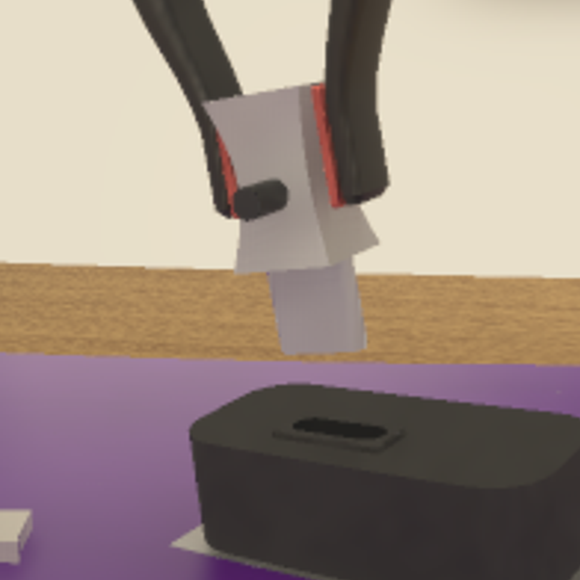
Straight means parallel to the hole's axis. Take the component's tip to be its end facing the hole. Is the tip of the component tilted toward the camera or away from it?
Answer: toward
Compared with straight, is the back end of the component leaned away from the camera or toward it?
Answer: Away from the camera
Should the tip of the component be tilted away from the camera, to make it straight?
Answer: Yes
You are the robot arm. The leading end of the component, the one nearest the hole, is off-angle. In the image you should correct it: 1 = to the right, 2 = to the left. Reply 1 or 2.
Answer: 2
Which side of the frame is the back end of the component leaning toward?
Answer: Left
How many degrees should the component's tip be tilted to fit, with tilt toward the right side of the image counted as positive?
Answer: -5°
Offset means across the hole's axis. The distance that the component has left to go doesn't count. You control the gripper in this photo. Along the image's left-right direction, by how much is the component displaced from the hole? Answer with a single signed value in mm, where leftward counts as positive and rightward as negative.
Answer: +1.4 mm
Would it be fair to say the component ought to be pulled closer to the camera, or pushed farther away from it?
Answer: pushed
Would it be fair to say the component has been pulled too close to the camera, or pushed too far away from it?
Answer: pulled
